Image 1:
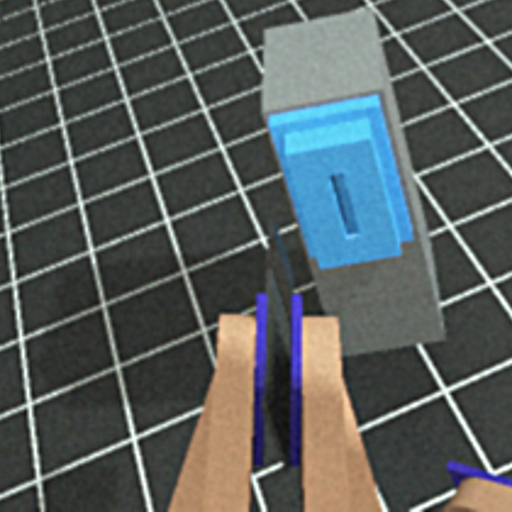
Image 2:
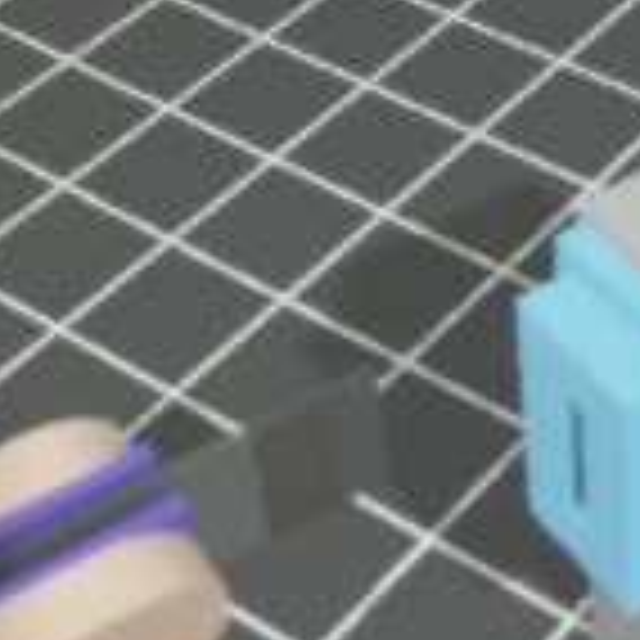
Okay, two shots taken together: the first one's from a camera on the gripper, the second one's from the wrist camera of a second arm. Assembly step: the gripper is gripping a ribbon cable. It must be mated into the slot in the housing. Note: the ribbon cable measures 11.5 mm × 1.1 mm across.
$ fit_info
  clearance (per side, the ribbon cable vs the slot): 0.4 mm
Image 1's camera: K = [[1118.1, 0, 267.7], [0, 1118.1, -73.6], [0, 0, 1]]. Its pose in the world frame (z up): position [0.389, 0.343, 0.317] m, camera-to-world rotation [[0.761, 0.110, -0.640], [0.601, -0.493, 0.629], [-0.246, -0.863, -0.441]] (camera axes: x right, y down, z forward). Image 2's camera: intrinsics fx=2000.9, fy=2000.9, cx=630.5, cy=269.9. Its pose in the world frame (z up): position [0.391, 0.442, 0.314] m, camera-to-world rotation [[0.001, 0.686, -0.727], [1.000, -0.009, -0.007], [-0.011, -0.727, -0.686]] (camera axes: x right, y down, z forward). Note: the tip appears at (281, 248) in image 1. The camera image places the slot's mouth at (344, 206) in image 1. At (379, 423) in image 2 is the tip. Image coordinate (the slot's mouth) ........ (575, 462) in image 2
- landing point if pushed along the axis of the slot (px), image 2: (503, 356)
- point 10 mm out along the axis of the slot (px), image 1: (347, 252)
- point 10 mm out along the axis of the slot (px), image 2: (463, 526)
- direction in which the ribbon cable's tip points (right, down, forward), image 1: [0.03, -0.44, 0.90]
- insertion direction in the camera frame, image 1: [0.02, -0.46, 0.89]
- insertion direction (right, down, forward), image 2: [0.80, -0.42, 0.44]
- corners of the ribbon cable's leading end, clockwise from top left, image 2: (368, 363), (376, 371), (389, 480), (381, 471)
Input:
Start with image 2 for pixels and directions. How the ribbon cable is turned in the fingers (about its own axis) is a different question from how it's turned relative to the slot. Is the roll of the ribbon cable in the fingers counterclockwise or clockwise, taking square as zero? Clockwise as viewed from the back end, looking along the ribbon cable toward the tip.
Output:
counterclockwise
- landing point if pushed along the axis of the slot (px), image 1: (281, 196)
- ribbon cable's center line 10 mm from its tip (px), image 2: (258, 484)
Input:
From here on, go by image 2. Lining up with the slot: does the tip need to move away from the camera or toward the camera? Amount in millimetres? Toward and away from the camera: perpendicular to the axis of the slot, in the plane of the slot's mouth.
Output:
toward, 2.3 mm
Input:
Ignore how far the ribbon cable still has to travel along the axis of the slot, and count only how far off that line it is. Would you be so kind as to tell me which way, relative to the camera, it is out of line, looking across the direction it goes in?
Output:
Away from the camera
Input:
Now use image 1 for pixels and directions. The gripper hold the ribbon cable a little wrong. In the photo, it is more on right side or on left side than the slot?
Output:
Left side
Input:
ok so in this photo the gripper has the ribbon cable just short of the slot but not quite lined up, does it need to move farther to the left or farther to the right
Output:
farther to the right
